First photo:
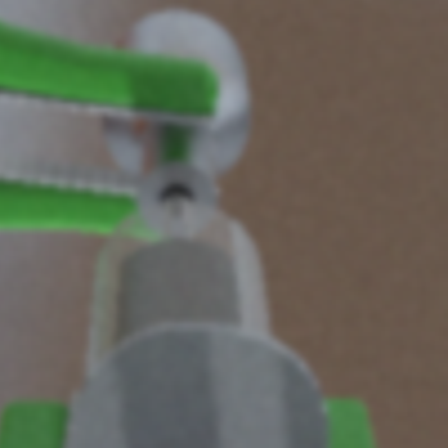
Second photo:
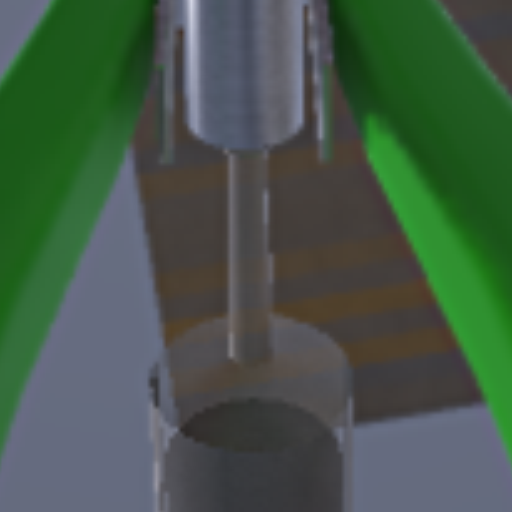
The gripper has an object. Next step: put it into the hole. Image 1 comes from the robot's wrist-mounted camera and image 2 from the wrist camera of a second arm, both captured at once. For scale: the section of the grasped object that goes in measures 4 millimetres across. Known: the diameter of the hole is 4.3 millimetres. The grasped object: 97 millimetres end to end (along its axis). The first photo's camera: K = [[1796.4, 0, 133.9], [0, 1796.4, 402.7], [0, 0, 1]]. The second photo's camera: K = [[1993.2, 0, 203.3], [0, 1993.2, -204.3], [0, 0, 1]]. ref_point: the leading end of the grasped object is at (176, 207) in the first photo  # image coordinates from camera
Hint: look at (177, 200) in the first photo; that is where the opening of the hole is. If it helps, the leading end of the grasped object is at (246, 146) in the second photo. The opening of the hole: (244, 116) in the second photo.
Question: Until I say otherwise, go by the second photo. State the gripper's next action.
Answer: It's lined up and straight, so slide it straight in.
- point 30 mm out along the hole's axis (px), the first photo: (177, 289)
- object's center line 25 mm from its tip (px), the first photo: (178, 281)
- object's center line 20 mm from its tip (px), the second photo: (250, 337)
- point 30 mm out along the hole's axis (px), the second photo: (251, 402)
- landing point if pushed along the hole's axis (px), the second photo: (245, 116)
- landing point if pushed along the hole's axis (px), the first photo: (176, 200)
